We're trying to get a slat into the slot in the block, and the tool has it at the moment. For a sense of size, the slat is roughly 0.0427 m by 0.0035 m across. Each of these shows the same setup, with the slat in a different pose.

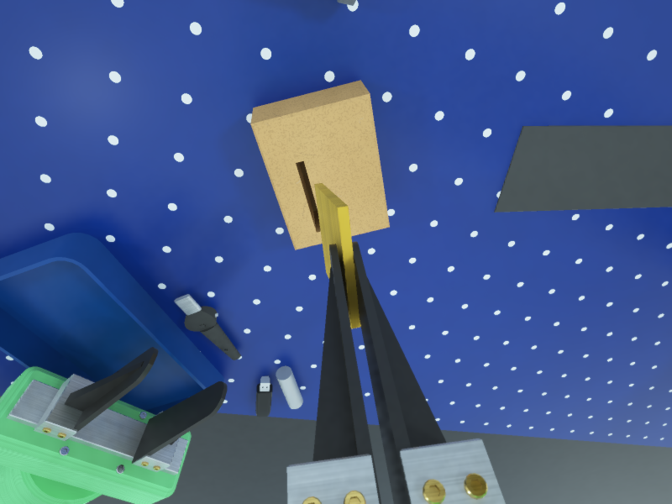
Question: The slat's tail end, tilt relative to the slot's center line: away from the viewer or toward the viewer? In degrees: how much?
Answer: toward, 19 deg
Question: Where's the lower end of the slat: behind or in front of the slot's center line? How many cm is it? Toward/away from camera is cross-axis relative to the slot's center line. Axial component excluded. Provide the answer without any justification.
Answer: in front, 0.1 cm
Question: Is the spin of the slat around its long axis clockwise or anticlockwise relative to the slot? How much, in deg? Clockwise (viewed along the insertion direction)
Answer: clockwise, 8 deg
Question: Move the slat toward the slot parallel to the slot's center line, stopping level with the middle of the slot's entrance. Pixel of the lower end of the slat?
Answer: (318, 196)
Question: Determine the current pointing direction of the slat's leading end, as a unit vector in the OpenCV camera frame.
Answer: [-0.18, -0.29, 0.94]
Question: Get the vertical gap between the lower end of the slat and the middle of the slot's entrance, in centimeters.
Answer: 3.1 cm

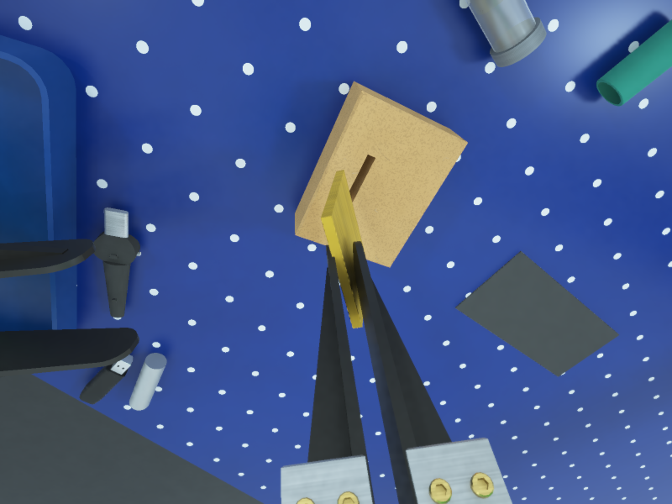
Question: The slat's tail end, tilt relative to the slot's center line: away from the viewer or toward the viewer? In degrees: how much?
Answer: toward, 9 deg
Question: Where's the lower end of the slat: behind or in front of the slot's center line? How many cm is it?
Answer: behind, 0.3 cm
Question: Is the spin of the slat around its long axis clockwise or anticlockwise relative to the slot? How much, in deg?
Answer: anticlockwise, 39 deg
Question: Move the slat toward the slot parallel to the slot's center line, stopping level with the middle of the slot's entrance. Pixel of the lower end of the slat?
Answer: (347, 202)
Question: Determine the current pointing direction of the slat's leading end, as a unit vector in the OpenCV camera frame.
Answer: [0.09, -0.44, 0.89]
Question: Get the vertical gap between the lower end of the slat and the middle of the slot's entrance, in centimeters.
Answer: 1.4 cm

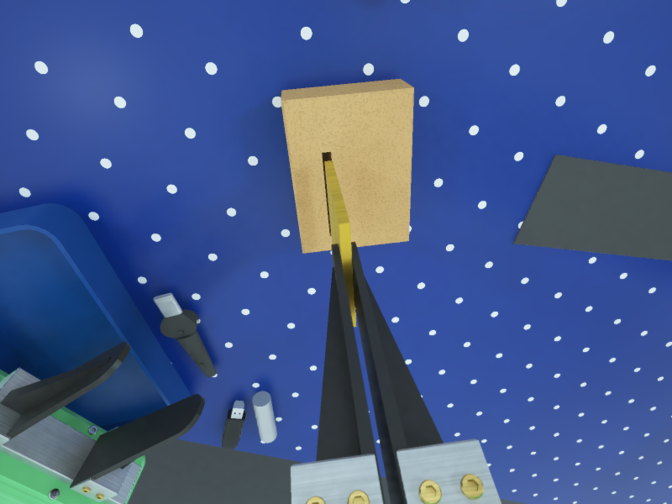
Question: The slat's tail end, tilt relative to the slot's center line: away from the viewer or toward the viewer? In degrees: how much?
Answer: 0 deg
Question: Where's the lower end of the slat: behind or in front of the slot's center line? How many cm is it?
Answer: 0.0 cm
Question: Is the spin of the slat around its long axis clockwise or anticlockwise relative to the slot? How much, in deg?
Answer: 0 deg
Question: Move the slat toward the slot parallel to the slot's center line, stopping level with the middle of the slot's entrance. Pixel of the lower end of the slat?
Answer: (330, 196)
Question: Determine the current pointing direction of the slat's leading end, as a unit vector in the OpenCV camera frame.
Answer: [-0.10, -0.53, 0.84]
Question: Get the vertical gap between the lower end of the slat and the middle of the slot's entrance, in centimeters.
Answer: 1.1 cm

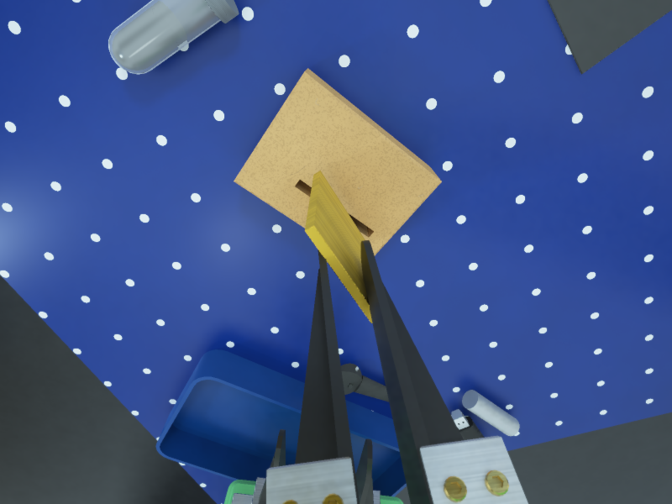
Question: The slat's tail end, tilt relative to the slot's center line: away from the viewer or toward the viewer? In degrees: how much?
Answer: away, 1 deg
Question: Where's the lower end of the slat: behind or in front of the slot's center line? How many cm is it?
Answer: in front, 0.1 cm
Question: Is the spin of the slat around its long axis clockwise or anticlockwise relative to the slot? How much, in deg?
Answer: clockwise, 22 deg
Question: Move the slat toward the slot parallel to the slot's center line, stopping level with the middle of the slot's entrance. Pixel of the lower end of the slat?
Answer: (342, 208)
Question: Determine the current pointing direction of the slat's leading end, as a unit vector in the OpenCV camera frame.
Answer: [0.00, -0.48, 0.88]
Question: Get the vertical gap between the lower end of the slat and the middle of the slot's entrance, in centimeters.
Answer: 0.3 cm

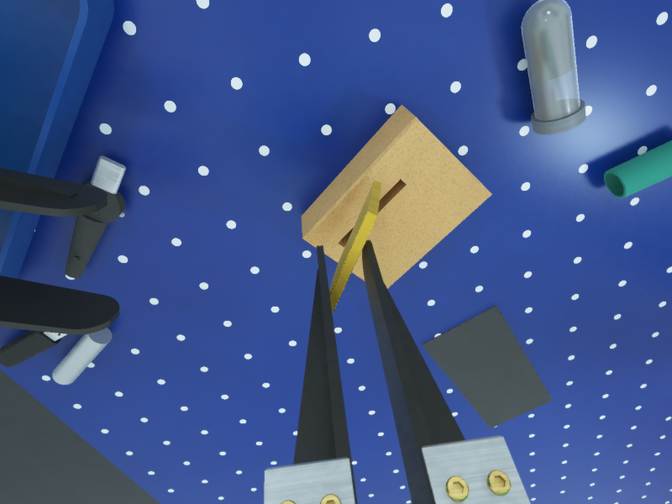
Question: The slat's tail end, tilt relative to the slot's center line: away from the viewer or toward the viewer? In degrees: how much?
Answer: toward, 16 deg
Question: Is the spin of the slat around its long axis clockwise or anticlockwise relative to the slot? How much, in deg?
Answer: anticlockwise, 20 deg
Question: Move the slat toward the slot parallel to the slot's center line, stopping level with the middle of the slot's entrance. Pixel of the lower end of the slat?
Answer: (357, 217)
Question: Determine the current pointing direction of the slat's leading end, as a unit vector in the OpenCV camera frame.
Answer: [0.13, -0.34, 0.93]
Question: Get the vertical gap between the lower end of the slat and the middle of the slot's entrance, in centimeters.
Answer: 0.7 cm

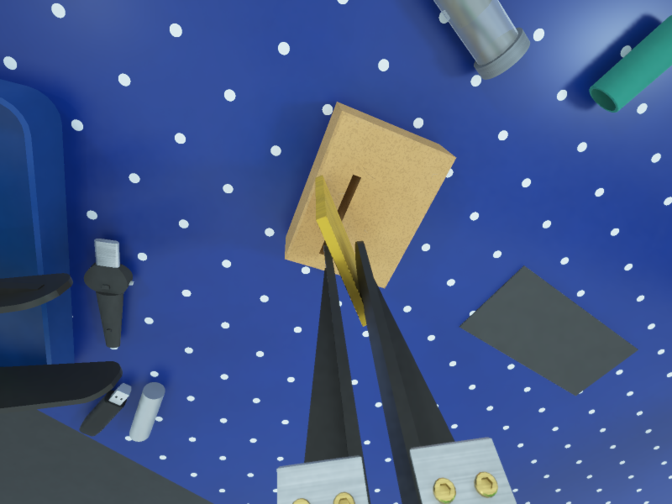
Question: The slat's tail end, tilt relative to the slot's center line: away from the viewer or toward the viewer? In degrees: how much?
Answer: toward, 6 deg
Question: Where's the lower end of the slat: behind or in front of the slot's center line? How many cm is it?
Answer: in front, 0.2 cm
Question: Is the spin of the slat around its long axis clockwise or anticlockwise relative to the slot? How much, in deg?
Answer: anticlockwise, 43 deg
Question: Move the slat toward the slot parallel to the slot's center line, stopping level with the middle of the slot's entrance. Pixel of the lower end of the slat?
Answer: (335, 214)
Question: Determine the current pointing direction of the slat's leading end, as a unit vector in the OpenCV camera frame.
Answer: [-0.05, -0.40, 0.91]
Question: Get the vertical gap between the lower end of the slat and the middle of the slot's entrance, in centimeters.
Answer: 0.5 cm

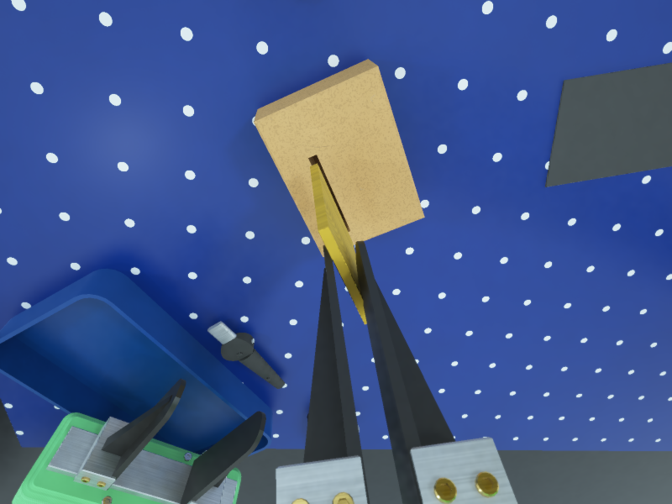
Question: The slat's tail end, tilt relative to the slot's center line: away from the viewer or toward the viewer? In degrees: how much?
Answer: 0 deg
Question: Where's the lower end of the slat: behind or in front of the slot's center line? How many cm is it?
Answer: 0.0 cm
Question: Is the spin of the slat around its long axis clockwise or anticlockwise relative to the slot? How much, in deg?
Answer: 0 deg
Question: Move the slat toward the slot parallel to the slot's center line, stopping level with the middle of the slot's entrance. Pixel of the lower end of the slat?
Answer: (330, 196)
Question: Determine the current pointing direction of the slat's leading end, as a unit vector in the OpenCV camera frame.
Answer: [-0.10, -0.53, 0.84]
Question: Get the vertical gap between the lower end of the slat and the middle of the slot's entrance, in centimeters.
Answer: 1.0 cm

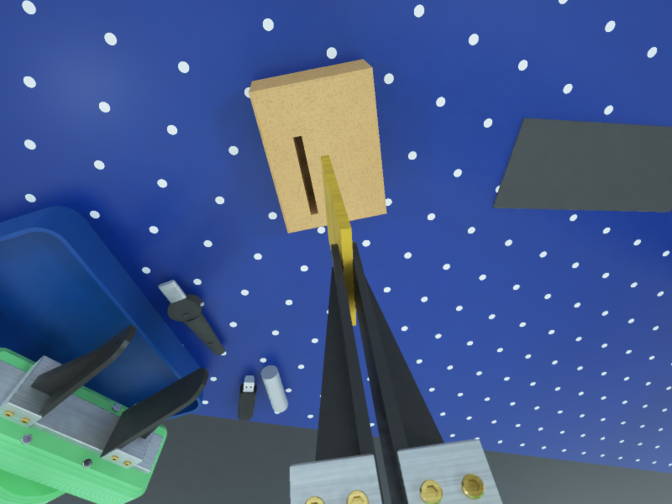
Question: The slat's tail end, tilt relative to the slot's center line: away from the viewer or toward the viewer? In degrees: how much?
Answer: away, 2 deg
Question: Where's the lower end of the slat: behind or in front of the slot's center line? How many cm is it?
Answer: 0.0 cm
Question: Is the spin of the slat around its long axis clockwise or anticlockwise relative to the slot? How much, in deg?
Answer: clockwise, 5 deg
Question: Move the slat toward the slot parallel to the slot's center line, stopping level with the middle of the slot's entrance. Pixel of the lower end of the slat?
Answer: (323, 174)
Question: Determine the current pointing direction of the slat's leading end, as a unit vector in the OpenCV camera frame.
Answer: [-0.13, -0.59, 0.80]
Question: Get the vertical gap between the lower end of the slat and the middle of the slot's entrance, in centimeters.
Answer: 2.9 cm
